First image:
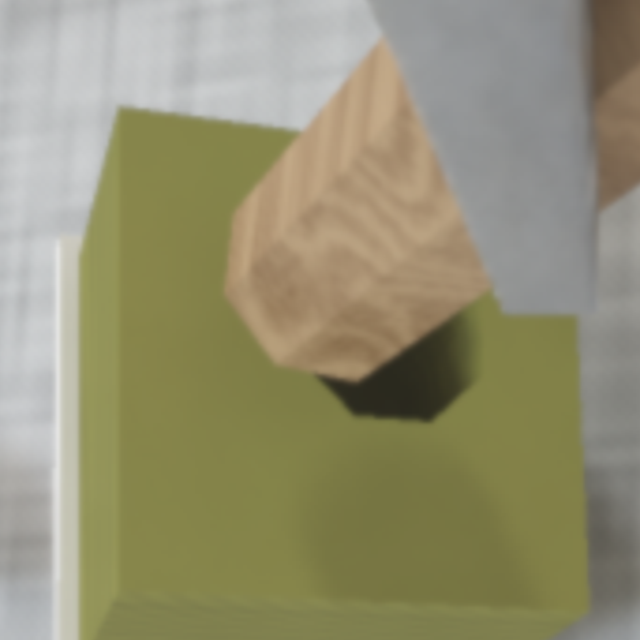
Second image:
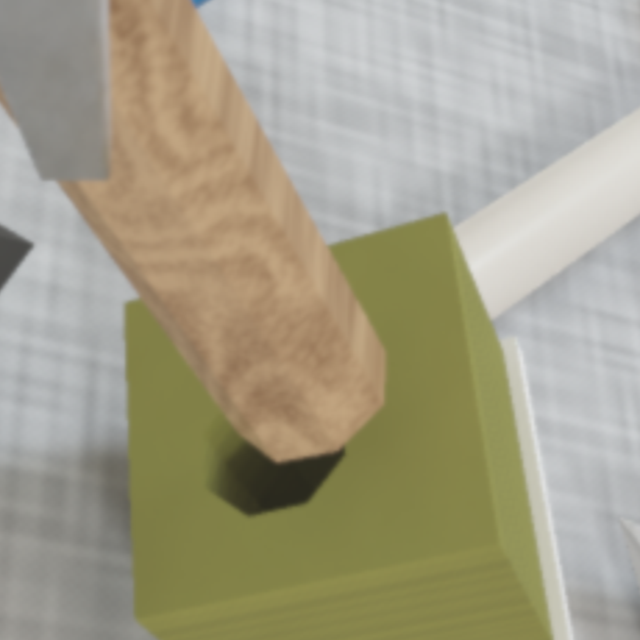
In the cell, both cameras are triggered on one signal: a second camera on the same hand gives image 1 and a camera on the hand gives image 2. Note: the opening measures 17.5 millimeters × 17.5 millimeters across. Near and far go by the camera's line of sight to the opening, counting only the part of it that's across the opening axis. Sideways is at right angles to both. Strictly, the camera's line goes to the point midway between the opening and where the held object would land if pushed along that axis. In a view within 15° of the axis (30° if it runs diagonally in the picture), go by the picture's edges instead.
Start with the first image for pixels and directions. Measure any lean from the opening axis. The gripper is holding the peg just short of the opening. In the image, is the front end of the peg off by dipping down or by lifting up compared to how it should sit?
up

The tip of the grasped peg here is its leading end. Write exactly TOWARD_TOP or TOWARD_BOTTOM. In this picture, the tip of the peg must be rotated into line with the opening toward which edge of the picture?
TOWARD_BOTTOM

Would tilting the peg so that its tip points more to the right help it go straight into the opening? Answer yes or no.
yes

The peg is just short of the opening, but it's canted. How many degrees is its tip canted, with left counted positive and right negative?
+3.2°

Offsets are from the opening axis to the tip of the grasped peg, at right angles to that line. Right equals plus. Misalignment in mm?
-8.0 mm

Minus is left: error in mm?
-8.0 mm

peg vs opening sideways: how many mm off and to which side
8.0 mm, left
